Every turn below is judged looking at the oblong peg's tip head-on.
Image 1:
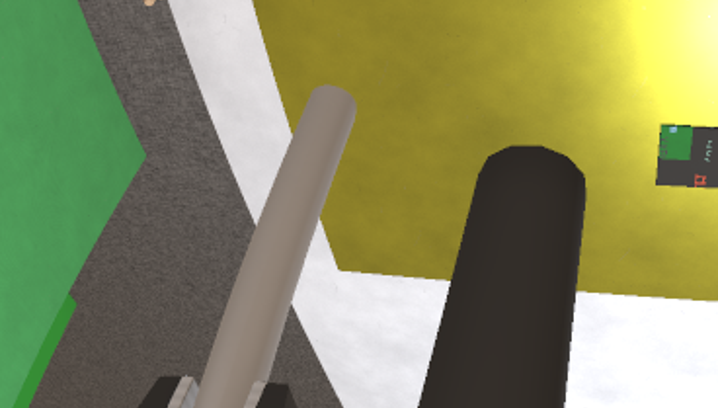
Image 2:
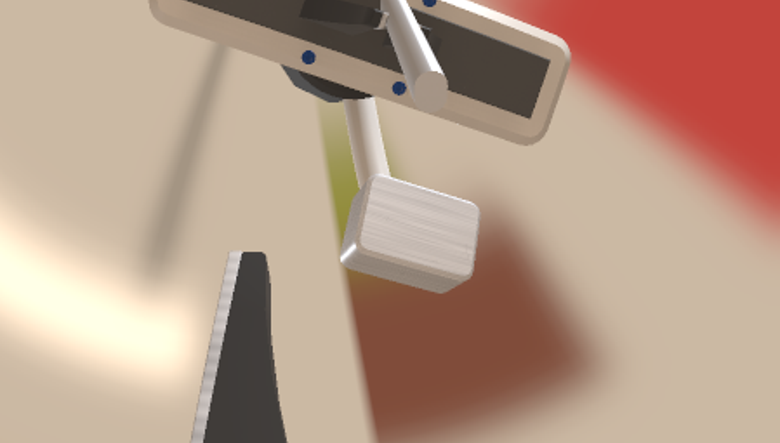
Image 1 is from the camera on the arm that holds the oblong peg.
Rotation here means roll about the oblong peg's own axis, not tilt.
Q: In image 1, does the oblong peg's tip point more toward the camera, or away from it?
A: away

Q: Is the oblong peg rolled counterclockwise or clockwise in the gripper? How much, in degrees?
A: counterclockwise, 19.9 degrees
